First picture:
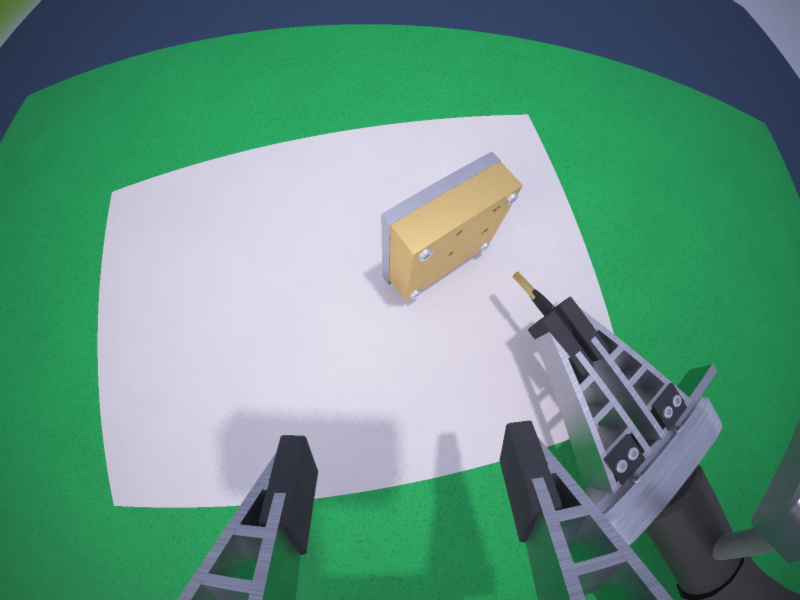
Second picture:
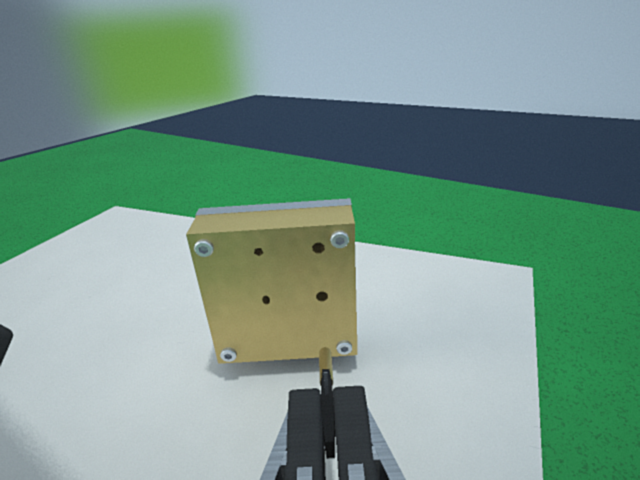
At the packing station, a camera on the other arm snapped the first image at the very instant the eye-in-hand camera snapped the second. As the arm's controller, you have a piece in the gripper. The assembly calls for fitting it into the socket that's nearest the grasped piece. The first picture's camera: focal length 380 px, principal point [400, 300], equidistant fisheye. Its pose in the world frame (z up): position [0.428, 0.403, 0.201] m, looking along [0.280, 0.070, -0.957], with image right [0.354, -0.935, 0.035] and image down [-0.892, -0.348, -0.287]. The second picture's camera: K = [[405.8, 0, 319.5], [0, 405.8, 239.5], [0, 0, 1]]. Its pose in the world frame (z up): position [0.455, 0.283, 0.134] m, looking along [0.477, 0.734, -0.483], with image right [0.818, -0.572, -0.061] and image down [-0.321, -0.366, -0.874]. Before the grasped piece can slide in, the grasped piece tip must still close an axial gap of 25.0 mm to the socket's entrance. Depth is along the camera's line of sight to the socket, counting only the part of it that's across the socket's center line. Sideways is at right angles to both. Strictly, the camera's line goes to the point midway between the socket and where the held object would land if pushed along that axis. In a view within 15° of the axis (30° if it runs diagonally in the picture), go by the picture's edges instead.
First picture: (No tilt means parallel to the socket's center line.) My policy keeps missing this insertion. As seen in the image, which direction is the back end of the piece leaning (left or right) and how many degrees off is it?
Right, 4.5 degrees
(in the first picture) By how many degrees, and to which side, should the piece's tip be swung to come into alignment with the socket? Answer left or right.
4.5 degrees, right
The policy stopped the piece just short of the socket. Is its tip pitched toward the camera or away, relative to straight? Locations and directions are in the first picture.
Its tip is pitched away from the camera.
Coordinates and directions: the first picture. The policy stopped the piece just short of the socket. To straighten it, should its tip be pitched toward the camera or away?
Its tip should be pitched toward the camera.
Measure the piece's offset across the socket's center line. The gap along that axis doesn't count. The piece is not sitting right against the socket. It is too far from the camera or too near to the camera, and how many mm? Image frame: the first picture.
Too far from the camera, by 3.8 mm.
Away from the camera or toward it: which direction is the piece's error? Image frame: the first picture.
Away from the camera.
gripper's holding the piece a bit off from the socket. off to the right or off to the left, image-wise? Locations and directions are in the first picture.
to the left
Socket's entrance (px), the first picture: [485, 231]
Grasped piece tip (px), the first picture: [515, 274]
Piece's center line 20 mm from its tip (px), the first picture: [542, 304]
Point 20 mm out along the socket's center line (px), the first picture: [511, 262]
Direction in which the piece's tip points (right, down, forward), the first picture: [-0.59, -0.73, 0.36]
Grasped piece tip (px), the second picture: [325, 352]
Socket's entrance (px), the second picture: [322, 296]
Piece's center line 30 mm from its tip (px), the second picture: [328, 420]
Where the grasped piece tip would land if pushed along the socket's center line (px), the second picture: [322, 305]
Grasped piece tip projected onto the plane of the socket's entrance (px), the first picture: [483, 234]
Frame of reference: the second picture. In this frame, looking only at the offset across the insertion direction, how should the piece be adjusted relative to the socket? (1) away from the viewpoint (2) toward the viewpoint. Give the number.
2
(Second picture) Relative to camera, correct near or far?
Near
